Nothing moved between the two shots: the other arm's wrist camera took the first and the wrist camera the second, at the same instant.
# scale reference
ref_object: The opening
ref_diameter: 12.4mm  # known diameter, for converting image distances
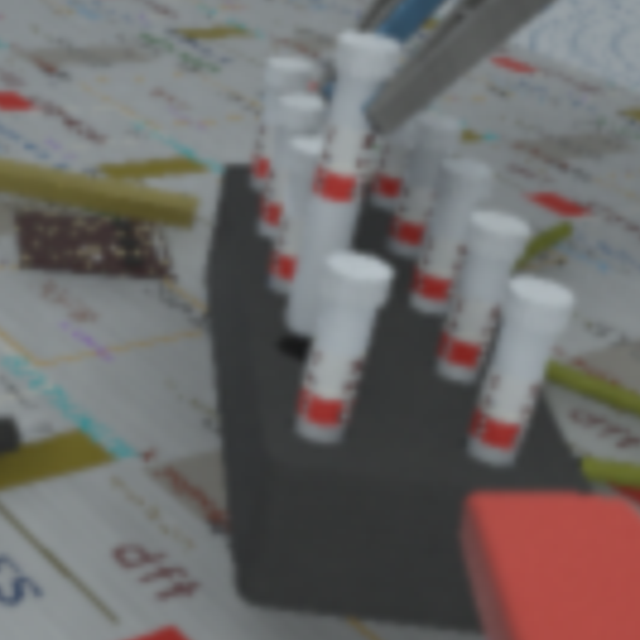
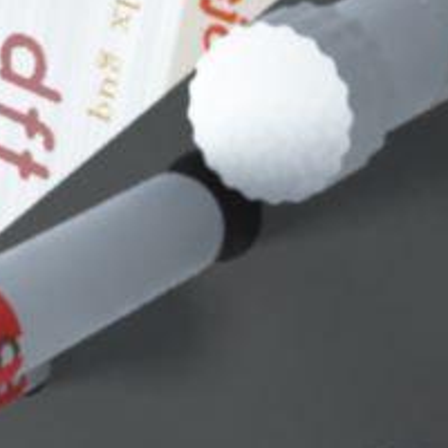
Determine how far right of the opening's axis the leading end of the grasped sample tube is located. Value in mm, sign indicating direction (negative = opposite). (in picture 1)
0
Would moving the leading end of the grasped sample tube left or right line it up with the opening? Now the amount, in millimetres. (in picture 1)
0 mm
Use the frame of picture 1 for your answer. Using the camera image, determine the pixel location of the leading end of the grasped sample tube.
[307, 326]
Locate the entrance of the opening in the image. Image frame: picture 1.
[302, 348]
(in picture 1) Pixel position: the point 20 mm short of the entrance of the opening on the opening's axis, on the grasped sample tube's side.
[320, 270]
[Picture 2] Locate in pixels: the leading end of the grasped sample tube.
[183, 221]
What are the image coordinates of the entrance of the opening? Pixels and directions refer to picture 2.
[210, 206]
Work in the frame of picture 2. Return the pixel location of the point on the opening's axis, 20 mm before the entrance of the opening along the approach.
[95, 269]
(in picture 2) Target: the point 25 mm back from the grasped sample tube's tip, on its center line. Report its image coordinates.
[30, 303]
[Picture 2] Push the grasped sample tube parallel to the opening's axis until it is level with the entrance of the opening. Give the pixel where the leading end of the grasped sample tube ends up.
[213, 204]
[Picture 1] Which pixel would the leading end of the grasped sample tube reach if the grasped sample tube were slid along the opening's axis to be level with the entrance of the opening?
[302, 347]
